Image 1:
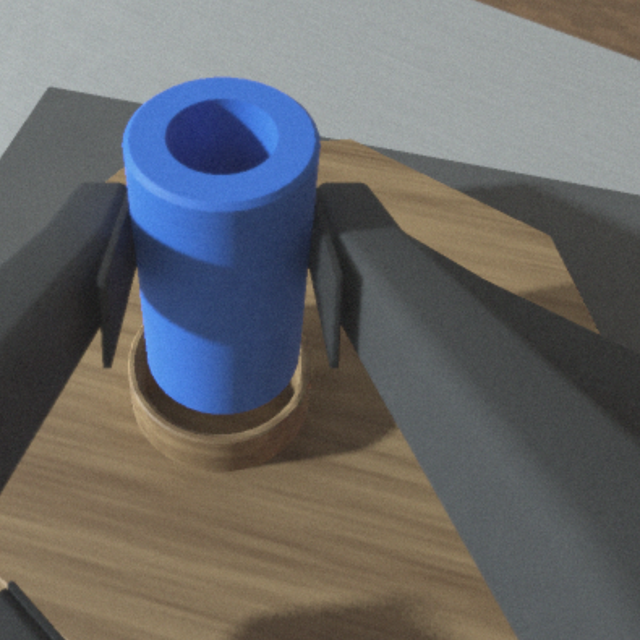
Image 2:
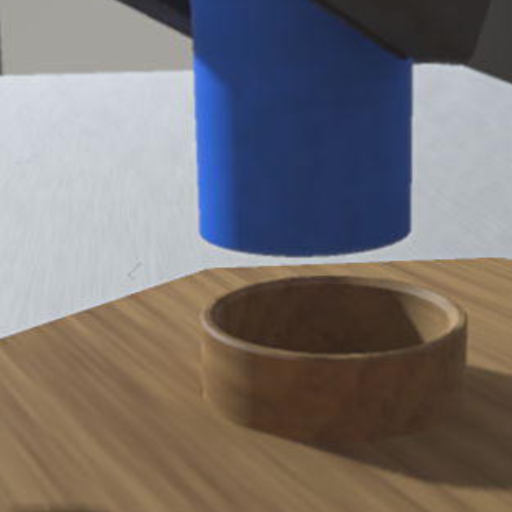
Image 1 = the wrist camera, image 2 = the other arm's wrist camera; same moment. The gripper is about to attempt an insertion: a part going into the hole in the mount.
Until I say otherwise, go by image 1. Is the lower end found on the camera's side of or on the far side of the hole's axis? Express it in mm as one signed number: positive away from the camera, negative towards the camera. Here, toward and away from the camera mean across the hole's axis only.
-6.0
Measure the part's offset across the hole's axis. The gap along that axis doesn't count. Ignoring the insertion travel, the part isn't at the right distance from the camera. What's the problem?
It's too close to the camera.
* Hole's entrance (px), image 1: (220, 359)
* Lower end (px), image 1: (223, 346)
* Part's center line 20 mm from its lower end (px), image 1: (222, 274)
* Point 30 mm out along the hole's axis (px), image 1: (220, 254)
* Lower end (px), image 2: (304, 228)
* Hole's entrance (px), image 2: (332, 311)
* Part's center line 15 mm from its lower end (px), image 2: (303, 108)
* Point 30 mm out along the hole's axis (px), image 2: (334, 82)
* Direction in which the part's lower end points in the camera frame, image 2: [0.03, 0.97, 0.25]
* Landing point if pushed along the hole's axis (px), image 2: (304, 322)
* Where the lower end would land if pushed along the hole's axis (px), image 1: (223, 386)
